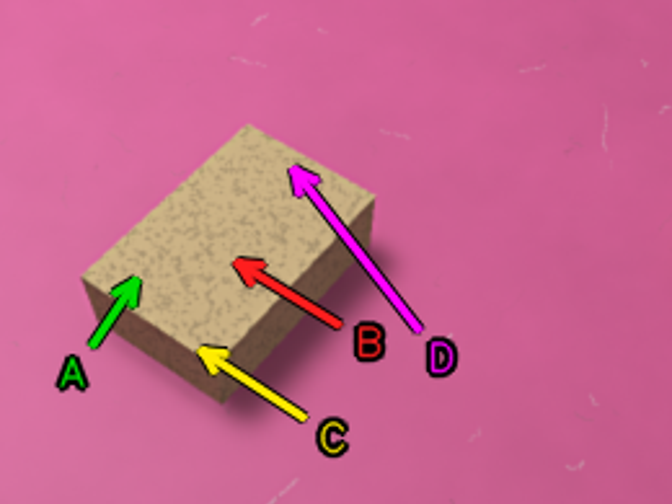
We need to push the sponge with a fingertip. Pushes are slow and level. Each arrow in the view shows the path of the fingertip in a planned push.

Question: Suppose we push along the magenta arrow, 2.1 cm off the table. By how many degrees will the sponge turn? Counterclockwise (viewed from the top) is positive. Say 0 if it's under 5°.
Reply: 41
